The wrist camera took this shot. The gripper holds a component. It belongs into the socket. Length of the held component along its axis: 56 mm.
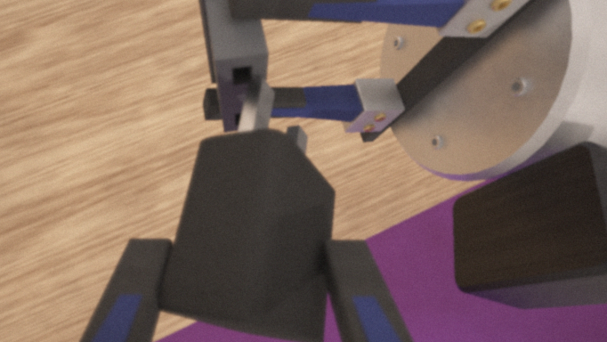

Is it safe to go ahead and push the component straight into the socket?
Not yet. Swing the component's rear end 18.8 deg right and 7.1 deg away from the camera, pivoting on its leading end. Turn it 30.7 deg clockwise, as seen from its rear end. Move the component 9.7 mm left and 3.4 mm towards the camera. Then slide it straight in.
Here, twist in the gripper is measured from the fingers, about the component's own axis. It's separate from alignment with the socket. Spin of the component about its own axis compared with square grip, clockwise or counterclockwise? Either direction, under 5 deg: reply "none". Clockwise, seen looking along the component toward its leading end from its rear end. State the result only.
Counterclockwise
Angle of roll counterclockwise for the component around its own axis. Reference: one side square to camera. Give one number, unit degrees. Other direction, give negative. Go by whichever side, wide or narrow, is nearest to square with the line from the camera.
31.4
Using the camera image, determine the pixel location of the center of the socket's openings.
(242, 99)
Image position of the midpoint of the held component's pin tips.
(281, 109)
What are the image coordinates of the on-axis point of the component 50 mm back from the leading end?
(250, 299)
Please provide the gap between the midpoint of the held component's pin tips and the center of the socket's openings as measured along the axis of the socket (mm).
3.6 mm
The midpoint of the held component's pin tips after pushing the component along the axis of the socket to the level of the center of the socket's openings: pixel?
(278, 98)
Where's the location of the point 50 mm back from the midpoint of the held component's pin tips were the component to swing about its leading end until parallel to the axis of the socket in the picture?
(325, 301)
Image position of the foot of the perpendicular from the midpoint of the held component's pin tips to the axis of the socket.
(245, 111)
